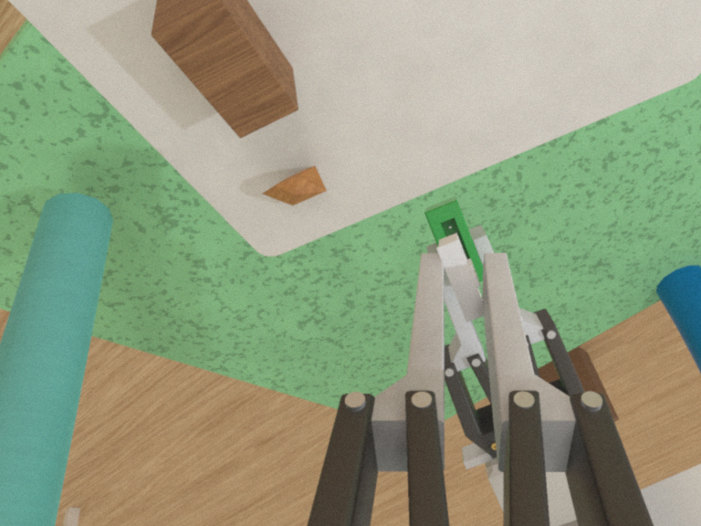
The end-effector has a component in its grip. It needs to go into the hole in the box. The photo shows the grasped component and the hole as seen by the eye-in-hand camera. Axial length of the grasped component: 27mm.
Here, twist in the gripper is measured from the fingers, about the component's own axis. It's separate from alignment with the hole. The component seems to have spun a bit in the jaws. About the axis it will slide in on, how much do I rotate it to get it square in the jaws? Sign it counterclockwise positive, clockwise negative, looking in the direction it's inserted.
-21.0°
